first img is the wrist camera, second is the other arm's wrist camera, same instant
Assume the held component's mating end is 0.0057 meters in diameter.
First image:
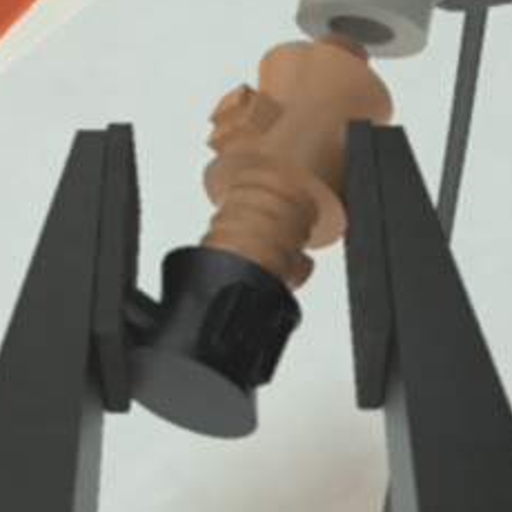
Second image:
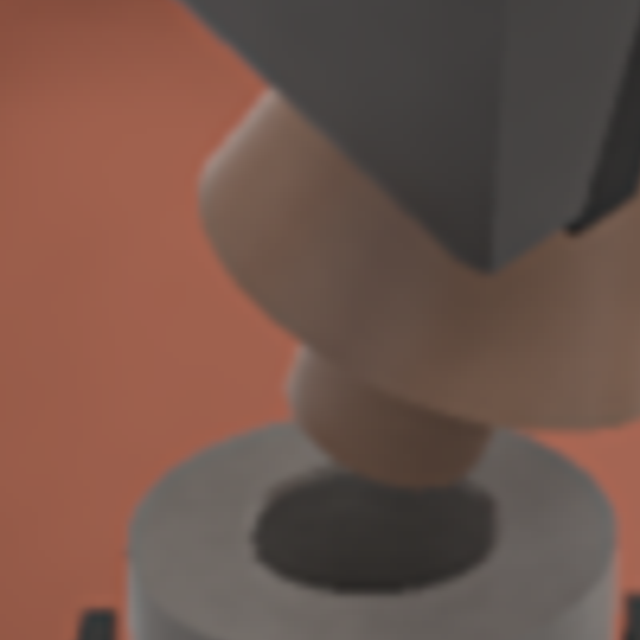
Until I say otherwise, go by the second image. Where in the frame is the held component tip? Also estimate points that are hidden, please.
(384,419)

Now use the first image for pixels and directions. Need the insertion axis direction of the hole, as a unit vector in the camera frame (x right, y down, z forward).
[0.22, -0.93, 0.30]

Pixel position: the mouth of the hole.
(360,31)

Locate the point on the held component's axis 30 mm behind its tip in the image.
(224,305)

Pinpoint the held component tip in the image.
(342,53)

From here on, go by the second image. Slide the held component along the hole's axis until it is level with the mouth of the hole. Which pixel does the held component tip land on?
(384,493)

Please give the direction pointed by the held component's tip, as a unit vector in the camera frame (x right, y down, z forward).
[-0.35, 0.86, 0.38]

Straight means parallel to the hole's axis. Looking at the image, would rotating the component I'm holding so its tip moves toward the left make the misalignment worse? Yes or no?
Yes

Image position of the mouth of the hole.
(374,523)

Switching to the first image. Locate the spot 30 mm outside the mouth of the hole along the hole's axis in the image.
(294,336)

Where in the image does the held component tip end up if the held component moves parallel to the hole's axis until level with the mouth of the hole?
(347,32)

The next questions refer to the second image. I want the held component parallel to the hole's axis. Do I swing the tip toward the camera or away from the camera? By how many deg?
Toward, 9°

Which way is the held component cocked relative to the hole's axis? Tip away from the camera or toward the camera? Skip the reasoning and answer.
Away

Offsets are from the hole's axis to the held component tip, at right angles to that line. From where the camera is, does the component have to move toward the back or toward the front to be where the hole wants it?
front

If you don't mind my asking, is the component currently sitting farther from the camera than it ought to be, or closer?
farther
